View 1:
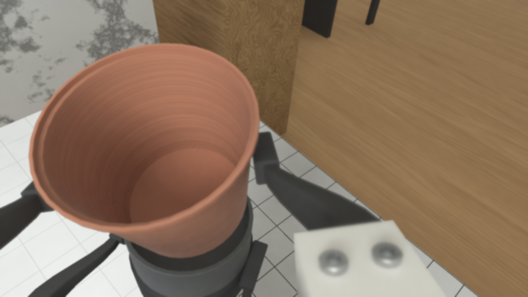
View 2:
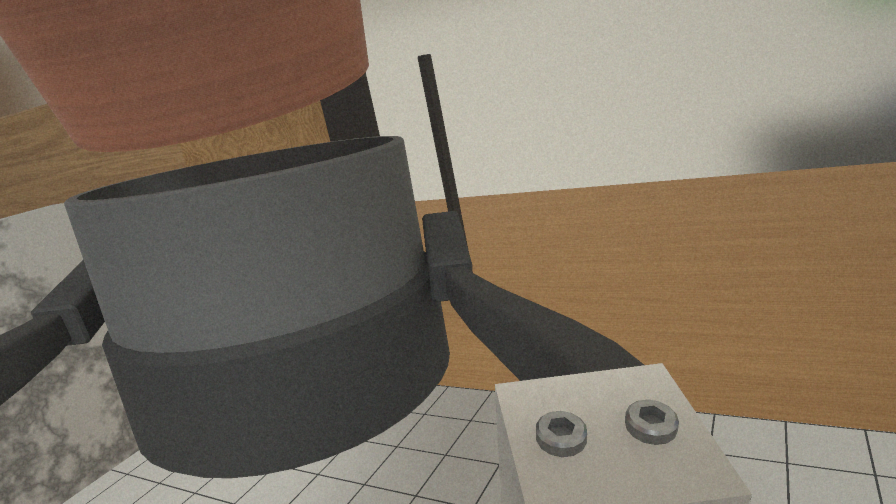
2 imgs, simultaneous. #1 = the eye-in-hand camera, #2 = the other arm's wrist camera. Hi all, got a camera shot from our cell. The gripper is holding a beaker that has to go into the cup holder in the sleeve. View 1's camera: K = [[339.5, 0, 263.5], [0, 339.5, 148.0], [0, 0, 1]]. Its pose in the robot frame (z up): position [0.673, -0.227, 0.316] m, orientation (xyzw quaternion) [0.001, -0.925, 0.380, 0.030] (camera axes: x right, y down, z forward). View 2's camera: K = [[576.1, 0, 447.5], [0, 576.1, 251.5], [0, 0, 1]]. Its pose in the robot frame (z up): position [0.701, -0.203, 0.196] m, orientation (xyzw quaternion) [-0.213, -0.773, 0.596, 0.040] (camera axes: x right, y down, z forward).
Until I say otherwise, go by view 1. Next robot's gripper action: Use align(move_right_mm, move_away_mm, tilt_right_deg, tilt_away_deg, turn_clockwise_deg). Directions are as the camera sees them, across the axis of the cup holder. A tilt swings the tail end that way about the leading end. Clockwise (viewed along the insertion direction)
align(0.0, 0.1, 10, 12, 0)
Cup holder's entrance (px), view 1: (189, 213)
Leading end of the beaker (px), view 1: (188, 197)
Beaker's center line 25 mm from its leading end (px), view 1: (172, 169)
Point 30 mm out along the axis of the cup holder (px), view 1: (184, 168)
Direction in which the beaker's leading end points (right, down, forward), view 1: [0.03, 0.52, 0.85]
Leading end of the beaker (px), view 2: (228, 94)
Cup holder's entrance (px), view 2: (246, 163)
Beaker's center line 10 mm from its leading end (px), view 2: (206, 33)
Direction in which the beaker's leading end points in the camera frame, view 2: [0.18, 0.84, 0.51]
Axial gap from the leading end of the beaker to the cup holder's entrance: 12 mm
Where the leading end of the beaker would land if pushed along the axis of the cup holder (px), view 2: (246, 163)
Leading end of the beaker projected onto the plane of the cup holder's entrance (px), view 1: (189, 214)
